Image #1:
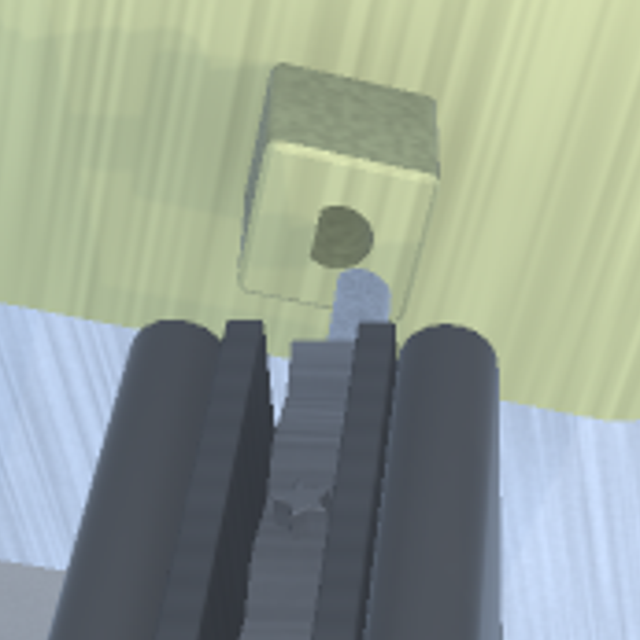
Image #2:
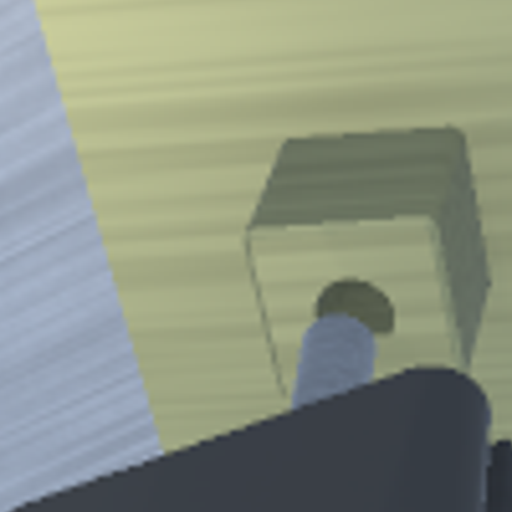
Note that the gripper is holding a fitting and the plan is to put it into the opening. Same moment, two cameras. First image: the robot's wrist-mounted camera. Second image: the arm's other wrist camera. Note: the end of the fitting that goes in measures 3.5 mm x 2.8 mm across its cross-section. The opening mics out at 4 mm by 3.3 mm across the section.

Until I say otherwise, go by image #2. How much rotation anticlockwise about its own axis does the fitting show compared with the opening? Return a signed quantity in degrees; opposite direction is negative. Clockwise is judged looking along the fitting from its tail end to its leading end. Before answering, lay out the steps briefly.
Across its leading end, its midline runs from (306, 355) to (372, 332)
Matched to the opening, that would run from (303, 347) to (375, 340)
So it's rolled about 15° anticlockwise
Answer: +15

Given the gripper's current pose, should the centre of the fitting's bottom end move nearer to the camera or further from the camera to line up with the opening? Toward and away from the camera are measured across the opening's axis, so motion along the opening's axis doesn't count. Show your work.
Image #2: leading end at (339, 344), opening at (355, 315)
Image #1: leading end at (358, 294), opening at (337, 237)
Let g be the gap along the axis, d the offset away from image #2's camera, and s the offset to the right in image #2
s ≈ -0.3 mm
In image #2 it looks 1.6 mm out along the axis: 0.54 g + 0.84 d = 1.6
In image #1 it looks 3.0 mm out along the axis: 0.5 g - 0.53 d + 0.69 s = 3.0
Solving: g = 5.0 mm, d = -1.3 mm
Answer: further
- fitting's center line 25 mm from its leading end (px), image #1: (311, 605)
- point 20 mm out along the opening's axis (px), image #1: (332, 443)
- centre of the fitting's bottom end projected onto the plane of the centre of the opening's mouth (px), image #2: (357, 291)
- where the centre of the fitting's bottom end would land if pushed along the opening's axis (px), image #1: (359, 248)
